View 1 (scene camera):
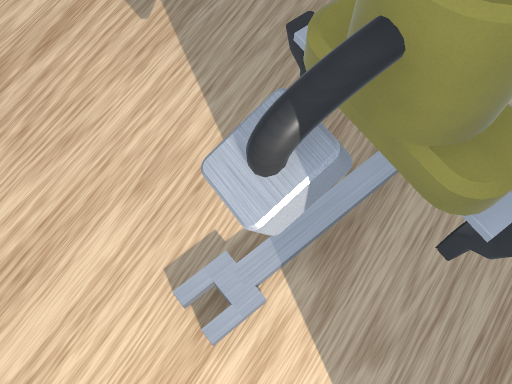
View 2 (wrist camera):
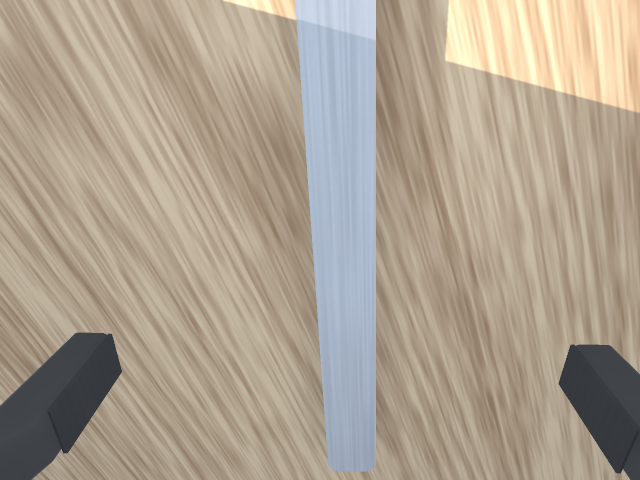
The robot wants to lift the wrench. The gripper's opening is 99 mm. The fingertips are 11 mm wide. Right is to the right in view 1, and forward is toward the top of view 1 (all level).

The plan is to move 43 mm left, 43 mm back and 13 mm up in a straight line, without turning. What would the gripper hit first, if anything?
Nothing
